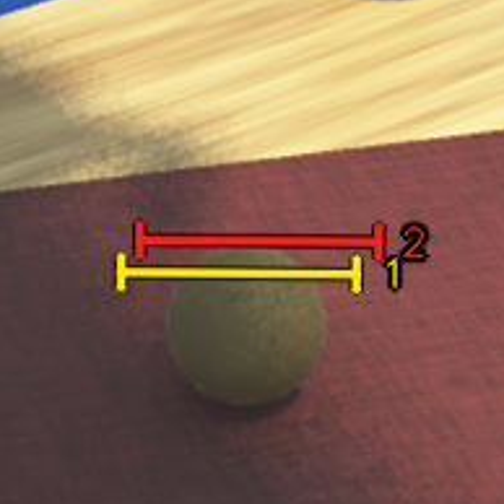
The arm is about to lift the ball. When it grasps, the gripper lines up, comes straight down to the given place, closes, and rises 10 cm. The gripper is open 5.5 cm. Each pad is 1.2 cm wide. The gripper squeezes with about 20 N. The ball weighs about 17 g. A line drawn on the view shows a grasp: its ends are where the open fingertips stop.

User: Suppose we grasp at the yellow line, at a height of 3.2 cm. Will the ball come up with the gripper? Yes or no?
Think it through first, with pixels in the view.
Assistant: Open fingertips: (121, 272) and (356, 274)
Way in: clear.
The fingers overlap it by 0.5 cm from their tips.
They meet a corner or a slope.
That's too steep for friction to hold.
Answer: No
